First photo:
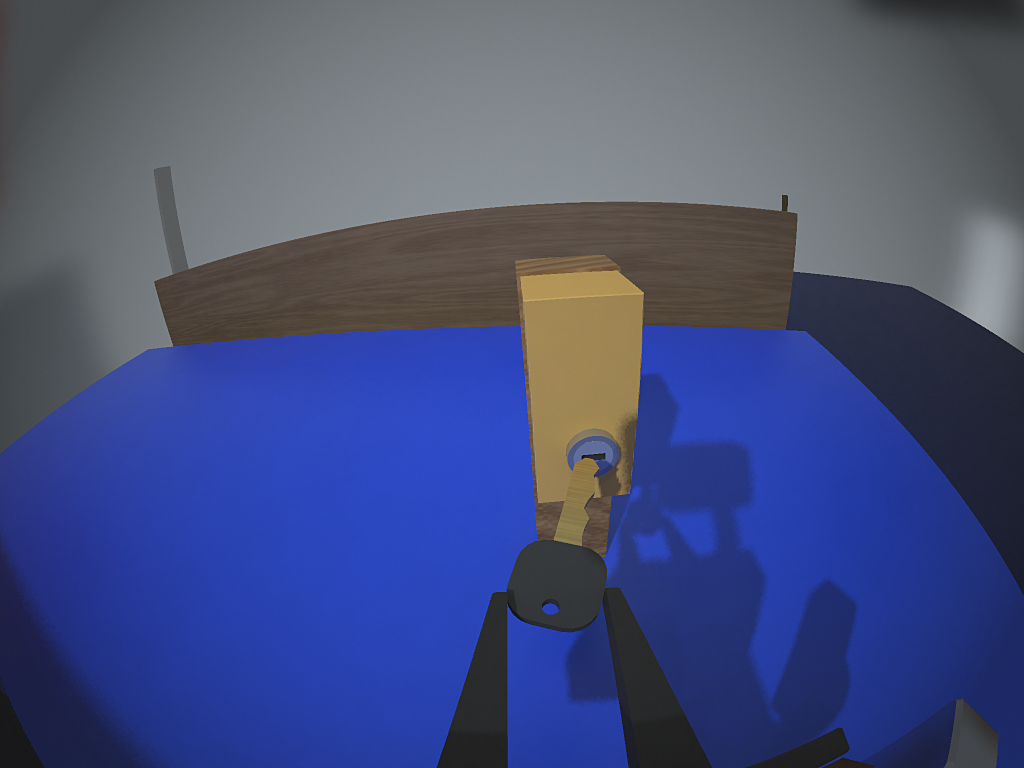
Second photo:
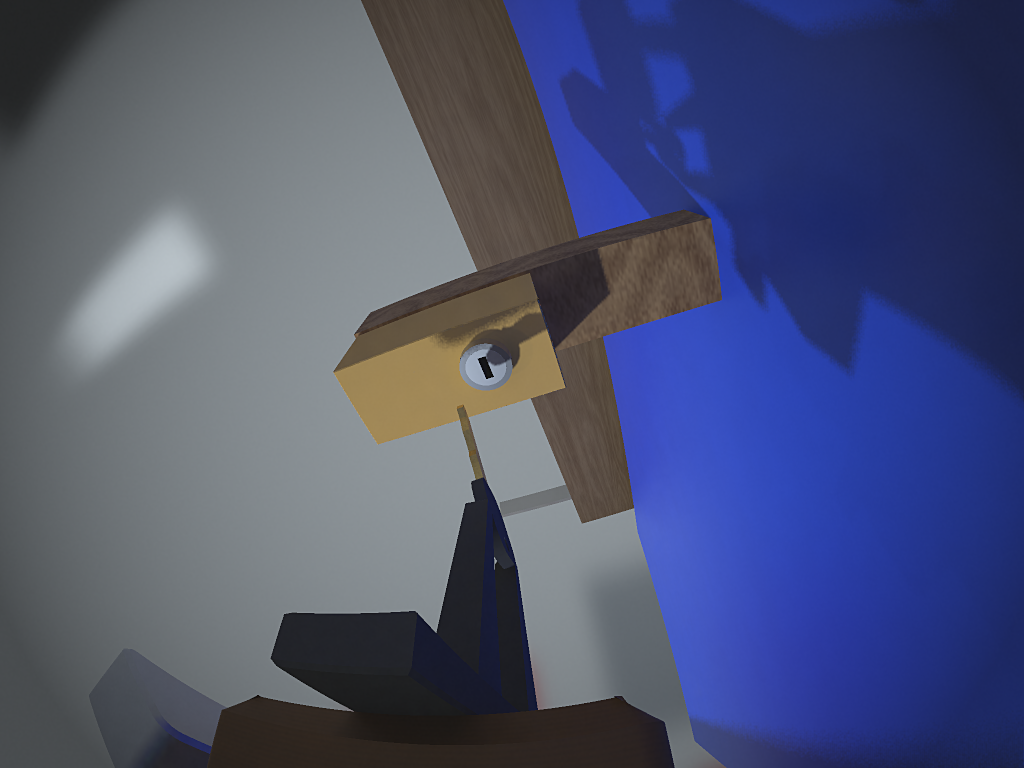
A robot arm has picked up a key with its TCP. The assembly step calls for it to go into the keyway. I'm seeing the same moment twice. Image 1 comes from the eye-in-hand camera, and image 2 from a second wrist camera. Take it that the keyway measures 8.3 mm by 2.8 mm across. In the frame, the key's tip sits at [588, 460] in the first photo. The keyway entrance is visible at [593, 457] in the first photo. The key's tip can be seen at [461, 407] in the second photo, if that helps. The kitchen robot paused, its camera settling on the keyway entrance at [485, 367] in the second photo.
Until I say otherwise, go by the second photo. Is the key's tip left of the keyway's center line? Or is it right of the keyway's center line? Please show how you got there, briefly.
Tip at [461, 407], keyway at [485, 367]
Gap along the axis ≈ 13.4 mm
Pushed straight in, it lands at [463, 385]
Its miss has a component of 20.6 px left
Scale that way ≈ 2.97 px/mm
Offset = 20.6 / 2.97 = 6.9 mm
Answer: Left
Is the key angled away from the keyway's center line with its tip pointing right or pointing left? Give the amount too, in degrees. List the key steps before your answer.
Tip at [461, 407]
50 mm back along its center line: [503, 555]
If it were straight, that would be at [448, 534]
The difference has a component of 58.1 px right
At about 4.35 px/mm, that's 58.1 / 4.35 = 13.4 mm
Its tail end leans asin(13.4 / 50) = 16° that way, so its tip points left
Answer: 16° left
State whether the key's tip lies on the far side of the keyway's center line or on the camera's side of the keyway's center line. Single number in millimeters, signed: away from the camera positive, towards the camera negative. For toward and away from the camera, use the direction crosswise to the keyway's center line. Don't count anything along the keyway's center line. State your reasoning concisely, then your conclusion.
The second photo: tip at [461, 407], keyway at [485, 367]
The first photo: tip at [588, 460], keyway at [593, 457]
Let g be the gap along the axis, d the offset away from the second photo's camera, and s the offset to the right in the second photo
s ≈ -6.9 mm
In the second photo it looks 12.7 mm out along the axis: 0.47 g + 0.88 d + 0.05 s = 12.7
In the first photo it looks 0.6 mm out along the axis: 0.63 g - 0.49 d + 0.6 s = 0.6
Solving: g = 13.5 mm, d = 7.6 mm
Answer: +7.6
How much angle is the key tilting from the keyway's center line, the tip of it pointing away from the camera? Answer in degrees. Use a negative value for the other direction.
-13
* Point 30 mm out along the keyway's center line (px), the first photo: [610, 521]
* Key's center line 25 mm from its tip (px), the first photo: [572, 530]
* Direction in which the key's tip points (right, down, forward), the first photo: [0.30, -0.58, 0.76]
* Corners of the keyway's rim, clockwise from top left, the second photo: [477, 358], [485, 356], [494, 376], [486, 379]
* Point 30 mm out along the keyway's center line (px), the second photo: [484, 420]
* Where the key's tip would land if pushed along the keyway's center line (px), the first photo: [582, 435]
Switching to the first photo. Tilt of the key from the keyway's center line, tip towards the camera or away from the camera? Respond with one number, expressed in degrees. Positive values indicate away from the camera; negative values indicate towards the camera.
-4
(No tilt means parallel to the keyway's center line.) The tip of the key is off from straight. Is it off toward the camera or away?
toward
